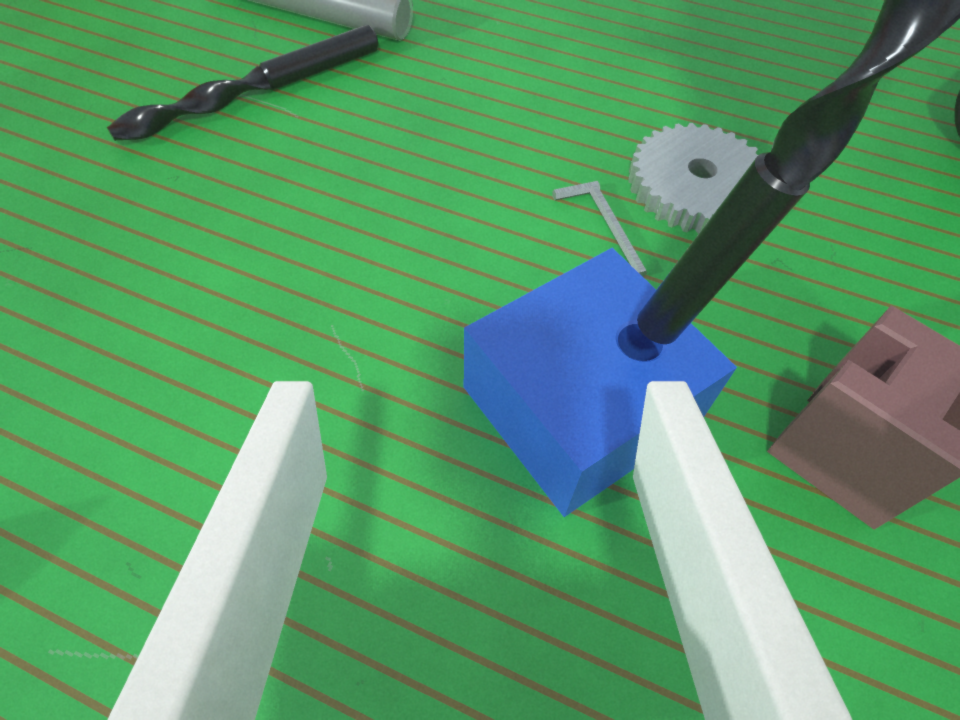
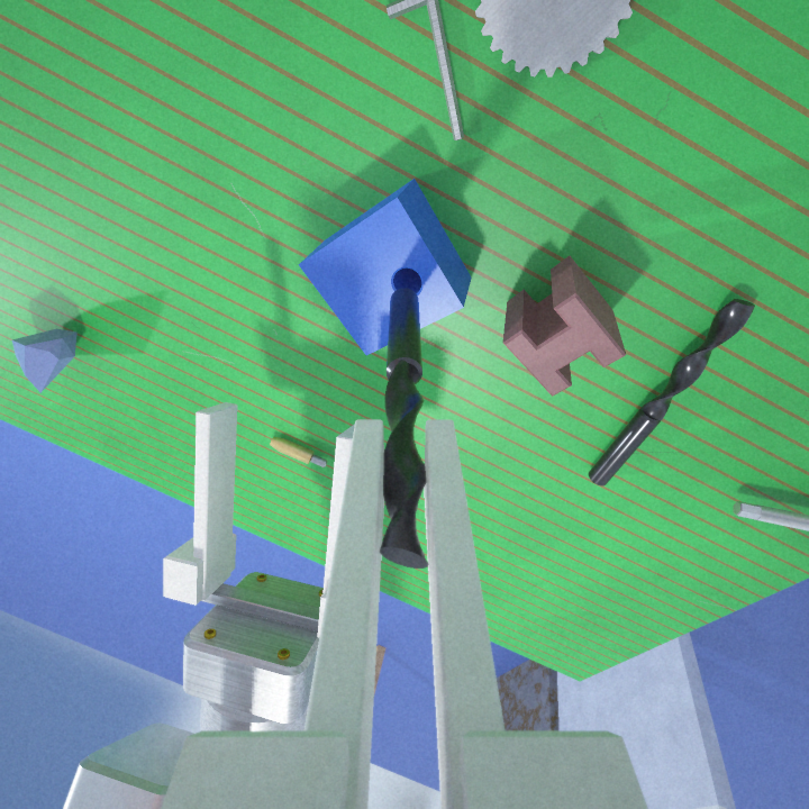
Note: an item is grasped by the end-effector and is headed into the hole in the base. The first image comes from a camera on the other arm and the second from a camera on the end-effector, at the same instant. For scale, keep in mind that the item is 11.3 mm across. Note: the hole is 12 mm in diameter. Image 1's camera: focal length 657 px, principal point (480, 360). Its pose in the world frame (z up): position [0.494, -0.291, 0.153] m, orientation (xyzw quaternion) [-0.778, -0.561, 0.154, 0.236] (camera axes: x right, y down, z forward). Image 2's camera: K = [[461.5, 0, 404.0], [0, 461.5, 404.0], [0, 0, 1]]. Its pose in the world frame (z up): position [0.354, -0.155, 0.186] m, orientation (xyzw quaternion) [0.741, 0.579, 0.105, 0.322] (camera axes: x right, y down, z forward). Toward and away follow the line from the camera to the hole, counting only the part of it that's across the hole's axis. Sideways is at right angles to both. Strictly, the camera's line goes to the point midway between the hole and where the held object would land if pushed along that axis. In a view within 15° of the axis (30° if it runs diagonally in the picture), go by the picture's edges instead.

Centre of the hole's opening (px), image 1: (641, 340)
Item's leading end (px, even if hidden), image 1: (656, 327)
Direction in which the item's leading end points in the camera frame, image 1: [-0.24, 0.52, 0.82]
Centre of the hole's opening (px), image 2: (407, 283)
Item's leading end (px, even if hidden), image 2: (404, 300)
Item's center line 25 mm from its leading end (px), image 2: (404, 331)
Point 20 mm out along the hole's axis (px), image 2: (395, 304)
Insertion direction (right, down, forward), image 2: [0.22, -0.60, 0.77]
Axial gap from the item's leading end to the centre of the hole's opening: 9.8 mm
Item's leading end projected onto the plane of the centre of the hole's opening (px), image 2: (409, 290)
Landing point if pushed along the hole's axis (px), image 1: (646, 349)
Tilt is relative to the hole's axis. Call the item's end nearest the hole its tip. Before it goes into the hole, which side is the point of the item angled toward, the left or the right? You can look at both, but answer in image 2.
It's angled toward the left.
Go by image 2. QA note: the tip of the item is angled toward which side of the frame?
Left
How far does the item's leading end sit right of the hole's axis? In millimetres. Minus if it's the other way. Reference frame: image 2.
2.2
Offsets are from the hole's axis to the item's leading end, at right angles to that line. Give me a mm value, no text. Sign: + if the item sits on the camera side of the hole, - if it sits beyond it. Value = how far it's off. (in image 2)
-2.2
